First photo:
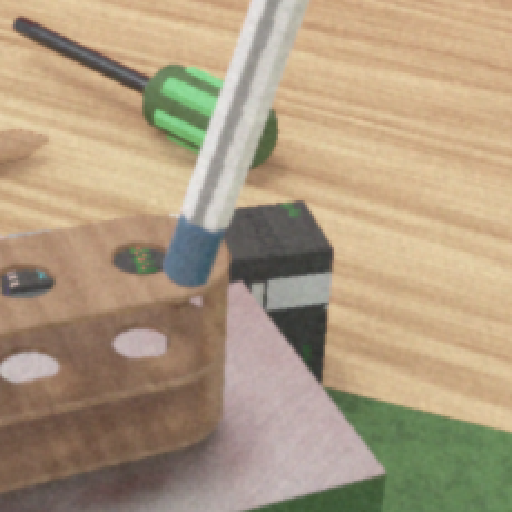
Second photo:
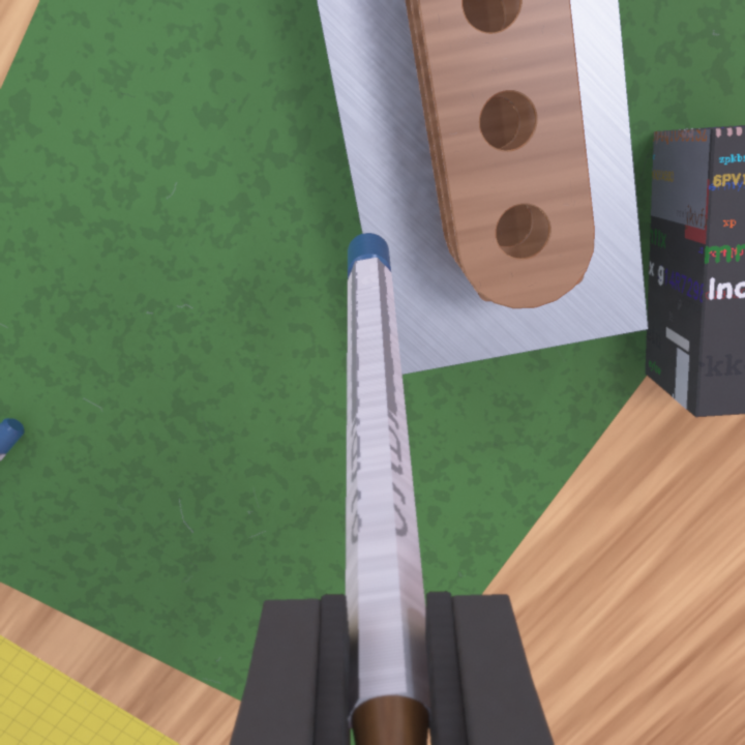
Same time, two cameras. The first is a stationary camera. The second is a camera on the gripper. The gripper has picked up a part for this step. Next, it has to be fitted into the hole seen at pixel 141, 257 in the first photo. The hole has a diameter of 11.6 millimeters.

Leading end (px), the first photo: (183, 278)
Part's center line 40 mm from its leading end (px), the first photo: (261, 56)
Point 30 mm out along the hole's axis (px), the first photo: (142, 114)
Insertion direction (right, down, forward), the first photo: [-0.03, 0.81, 0.59]
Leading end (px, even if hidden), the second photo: (368, 250)
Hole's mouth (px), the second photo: (523, 232)
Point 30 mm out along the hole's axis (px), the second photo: (555, 251)
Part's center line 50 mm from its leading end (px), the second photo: (375, 400)
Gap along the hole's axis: 16.8 mm
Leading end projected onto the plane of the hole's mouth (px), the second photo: (368, 239)
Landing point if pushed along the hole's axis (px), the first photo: (181, 359)

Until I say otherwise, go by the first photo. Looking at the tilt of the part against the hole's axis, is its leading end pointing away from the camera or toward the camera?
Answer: Toward

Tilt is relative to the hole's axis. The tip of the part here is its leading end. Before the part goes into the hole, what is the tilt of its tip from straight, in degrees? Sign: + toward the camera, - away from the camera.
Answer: +4°

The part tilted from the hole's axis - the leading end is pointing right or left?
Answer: Left

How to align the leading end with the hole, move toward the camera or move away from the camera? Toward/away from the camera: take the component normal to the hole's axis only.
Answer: Away

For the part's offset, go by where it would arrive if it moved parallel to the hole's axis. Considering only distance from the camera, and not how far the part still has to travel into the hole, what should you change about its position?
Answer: Move it farther from the camera

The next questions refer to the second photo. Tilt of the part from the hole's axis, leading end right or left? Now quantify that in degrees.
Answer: Left, 1°
